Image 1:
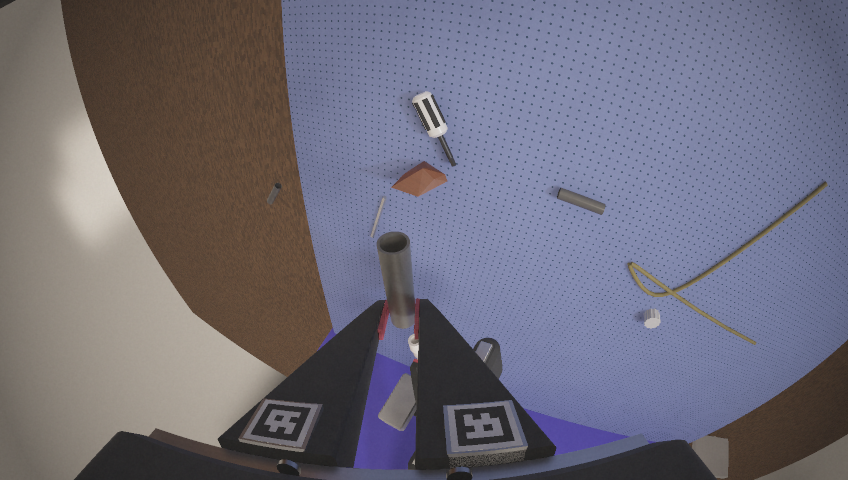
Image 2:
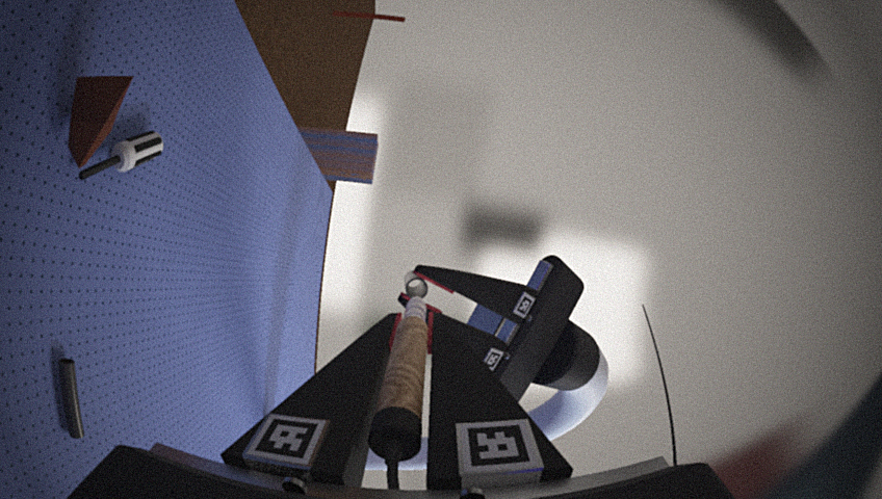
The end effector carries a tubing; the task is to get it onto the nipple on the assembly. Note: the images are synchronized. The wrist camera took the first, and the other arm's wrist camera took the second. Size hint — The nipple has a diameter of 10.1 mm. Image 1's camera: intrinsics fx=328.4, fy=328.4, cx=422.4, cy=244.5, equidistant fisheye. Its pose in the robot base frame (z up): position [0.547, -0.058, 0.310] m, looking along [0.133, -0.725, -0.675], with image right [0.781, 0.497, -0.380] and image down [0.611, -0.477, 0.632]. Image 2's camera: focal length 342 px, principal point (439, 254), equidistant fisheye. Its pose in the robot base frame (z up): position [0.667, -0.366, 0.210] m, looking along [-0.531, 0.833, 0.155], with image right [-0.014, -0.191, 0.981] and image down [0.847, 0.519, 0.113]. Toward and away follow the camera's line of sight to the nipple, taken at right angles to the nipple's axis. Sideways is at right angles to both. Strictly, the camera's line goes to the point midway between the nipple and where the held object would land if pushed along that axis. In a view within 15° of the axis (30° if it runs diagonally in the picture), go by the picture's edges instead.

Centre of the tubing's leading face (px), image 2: (416, 289)
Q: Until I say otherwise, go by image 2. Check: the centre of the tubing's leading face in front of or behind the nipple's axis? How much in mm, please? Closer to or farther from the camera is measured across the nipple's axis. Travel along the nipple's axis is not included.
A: 0.6 mm in front
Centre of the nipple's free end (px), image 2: (416, 303)
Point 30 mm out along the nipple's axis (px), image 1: (397, 310)
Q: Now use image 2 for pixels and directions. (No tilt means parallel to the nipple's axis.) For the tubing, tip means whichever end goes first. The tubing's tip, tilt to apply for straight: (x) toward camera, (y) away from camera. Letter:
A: y
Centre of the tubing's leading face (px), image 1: (403, 318)
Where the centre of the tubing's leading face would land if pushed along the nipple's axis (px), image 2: (414, 302)
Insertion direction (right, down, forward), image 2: [0.00, 0.22, -0.97]
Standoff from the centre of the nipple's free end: 20.4 mm
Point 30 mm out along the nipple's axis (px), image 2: (419, 285)
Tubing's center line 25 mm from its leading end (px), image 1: (399, 287)
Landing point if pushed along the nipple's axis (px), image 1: (414, 337)
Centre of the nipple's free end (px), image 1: (415, 339)
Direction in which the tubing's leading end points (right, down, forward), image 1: [0.03, 0.72, 0.70]
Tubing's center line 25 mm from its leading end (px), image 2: (414, 283)
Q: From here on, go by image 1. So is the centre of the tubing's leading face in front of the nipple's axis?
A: No
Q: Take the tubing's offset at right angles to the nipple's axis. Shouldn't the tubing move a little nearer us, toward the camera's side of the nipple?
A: Yes
